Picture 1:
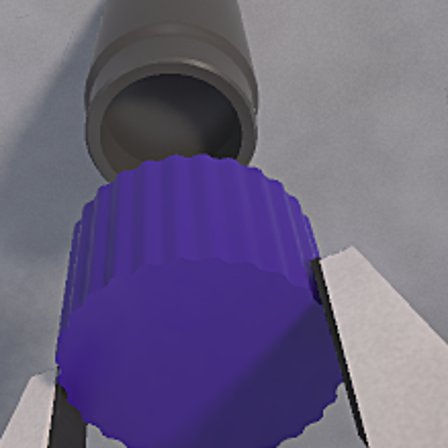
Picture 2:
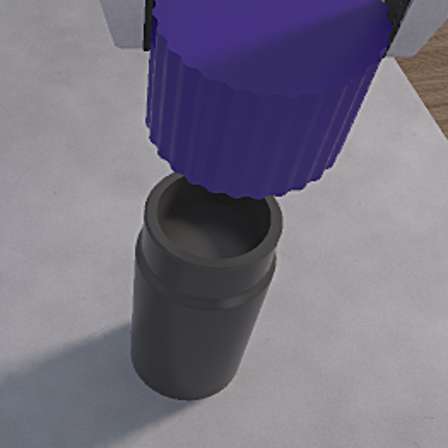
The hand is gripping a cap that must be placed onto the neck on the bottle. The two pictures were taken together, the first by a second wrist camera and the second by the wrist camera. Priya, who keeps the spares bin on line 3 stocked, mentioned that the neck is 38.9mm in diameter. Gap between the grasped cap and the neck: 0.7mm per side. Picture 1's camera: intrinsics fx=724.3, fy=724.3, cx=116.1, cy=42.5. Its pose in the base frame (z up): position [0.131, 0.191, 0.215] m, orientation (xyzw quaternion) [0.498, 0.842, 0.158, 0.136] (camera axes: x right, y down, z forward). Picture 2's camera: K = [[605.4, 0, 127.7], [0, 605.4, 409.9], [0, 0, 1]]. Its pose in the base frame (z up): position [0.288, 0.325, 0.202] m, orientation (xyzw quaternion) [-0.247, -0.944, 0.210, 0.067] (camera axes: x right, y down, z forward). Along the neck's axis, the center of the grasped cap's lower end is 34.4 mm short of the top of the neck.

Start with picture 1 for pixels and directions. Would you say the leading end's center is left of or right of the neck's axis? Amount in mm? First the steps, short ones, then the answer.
Leading end at (191, 254), neck at (170, 137)
Gap along the axis ≈ 34.4 mm
Pushed straight on, it lands at (187, 152)
Its miss has a component of 17.2 px right
Scale that way ≈ 4.45 px/mm
Offset = 17.2 / 4.45 = 3.9 mm
Answer: 3.9 mm right

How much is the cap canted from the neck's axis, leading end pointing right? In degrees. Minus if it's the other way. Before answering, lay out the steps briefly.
Leading end at (191, 254)
20 mm back along its center line: (197, 342)
If it were straight, that would be at (194, 338)
The difference has a component of 3.3 px right
At about 6.37 px/mm, that's 3.3 / 6.37 = 0.5 mm
Its tail end leans asin(0.5 / 20) = 1° that way, so its leading end points left
Answer: -1

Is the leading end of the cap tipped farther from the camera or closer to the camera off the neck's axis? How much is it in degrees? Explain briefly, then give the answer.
If it were straight, the cap would be seen about 40° from end-on
It's seen about 42° from end-on
Its tail end leans 42 - 40 = 2° farther from the camera, so its leading end points closer to the camera
Answer: 2° closer

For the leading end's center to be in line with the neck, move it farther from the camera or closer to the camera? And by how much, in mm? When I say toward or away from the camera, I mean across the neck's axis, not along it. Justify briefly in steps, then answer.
Picture 1: leading end at (191, 254), neck at (170, 137)
Picture 2: leading end at (244, 120), neck at (213, 213)
Let g be the gap along the axis, d the offset away from picture 1's camera, and s the offset to the right in picture 1
s ≈ 3.9 mm
In picture 1 it looks 21.2 mm out along the axis: 0.52 g + 0.86 d - 0.02 s = 21.2
In picture 2 it looks 20.4 mm out along the axis: 0.7 g - 0.68 d - 0.21 s = 20.4
Solving: g = 34.2 mm, d = 4.0 mm
Answer: 4.0 mm closer
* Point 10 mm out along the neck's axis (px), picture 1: (170, 161)
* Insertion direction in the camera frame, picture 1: [0.07, -0.40, 0.91]
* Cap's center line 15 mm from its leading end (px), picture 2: (259, 58)
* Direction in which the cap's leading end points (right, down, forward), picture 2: [-0.02, 0.38, 0.92]
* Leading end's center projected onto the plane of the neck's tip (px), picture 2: (219, 228)

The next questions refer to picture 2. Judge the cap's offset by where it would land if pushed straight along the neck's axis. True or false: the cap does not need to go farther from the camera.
False

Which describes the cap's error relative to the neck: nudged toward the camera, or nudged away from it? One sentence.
It's nudged toward the camera.
